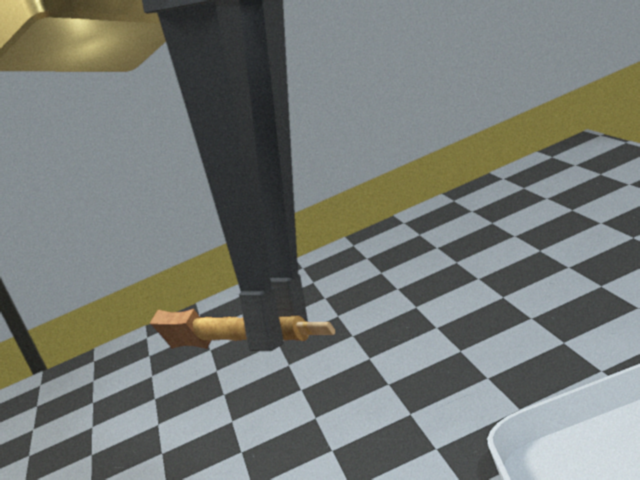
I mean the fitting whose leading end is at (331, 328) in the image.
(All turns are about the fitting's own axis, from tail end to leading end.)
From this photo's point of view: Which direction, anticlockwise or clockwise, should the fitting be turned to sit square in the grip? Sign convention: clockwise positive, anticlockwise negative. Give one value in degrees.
32
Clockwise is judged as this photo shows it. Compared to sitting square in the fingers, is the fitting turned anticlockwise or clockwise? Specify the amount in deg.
Anticlockwise, 32°
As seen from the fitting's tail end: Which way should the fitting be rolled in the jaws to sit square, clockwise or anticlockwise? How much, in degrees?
Anticlockwise, 32°
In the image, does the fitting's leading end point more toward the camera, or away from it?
Toward
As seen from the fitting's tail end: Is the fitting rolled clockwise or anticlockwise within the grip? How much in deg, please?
Clockwise, 32°
